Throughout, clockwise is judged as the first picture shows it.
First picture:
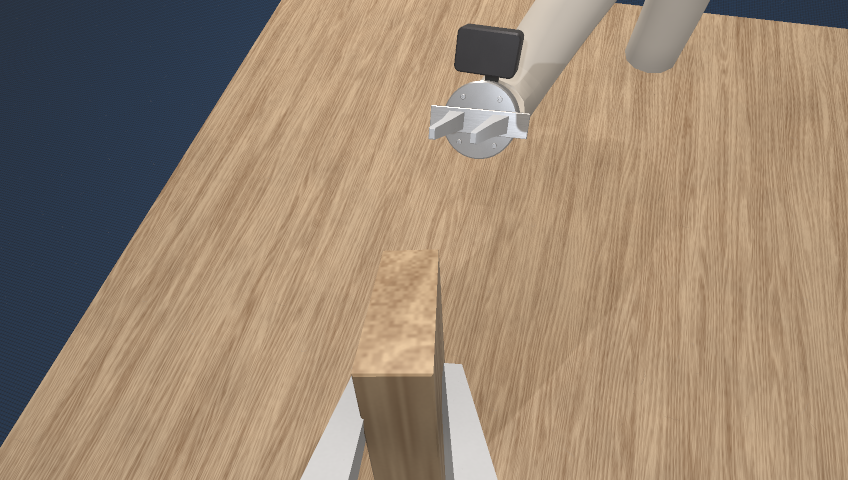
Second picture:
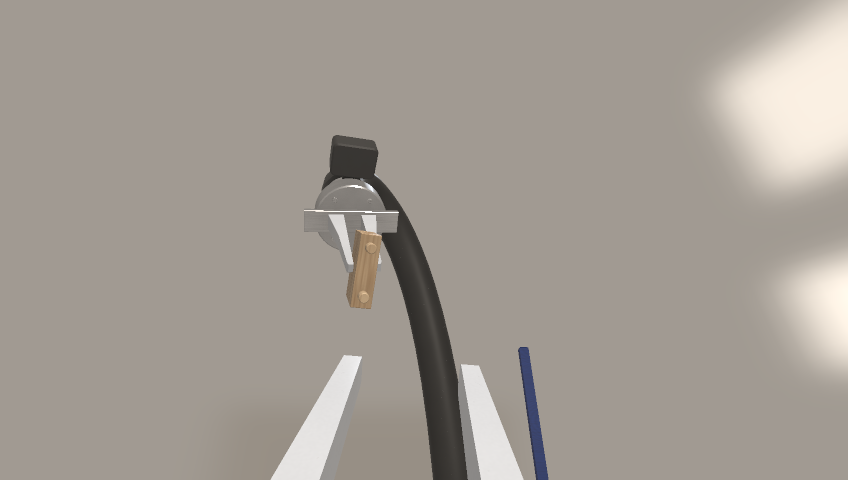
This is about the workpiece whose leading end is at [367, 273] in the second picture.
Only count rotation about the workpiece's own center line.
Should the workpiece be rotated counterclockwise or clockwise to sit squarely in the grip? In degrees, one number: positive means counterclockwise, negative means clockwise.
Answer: -7.8

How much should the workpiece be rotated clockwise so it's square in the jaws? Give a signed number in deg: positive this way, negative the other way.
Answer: 7.8

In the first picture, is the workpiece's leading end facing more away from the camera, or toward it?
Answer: Away
